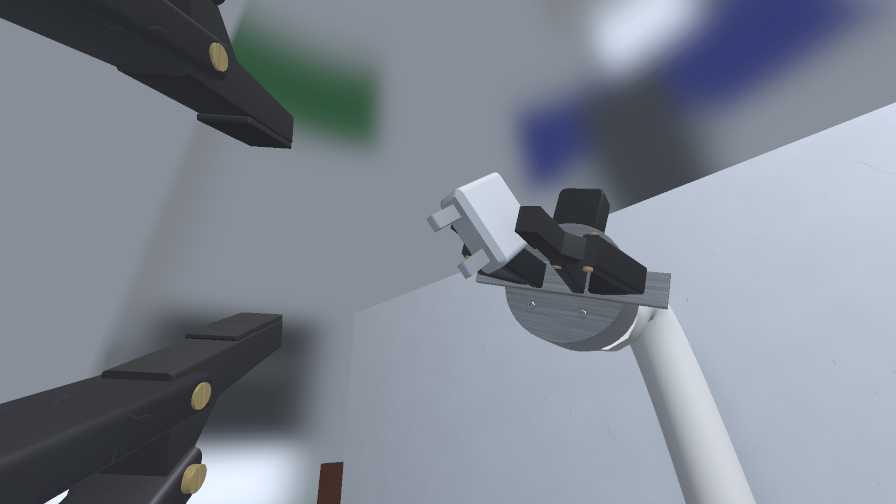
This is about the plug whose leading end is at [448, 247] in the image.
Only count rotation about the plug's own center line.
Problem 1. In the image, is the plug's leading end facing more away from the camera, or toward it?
toward
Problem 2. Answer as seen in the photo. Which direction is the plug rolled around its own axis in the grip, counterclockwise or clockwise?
counterclockwise
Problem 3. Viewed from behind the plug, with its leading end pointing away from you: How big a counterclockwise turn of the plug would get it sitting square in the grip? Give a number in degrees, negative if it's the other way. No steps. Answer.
30
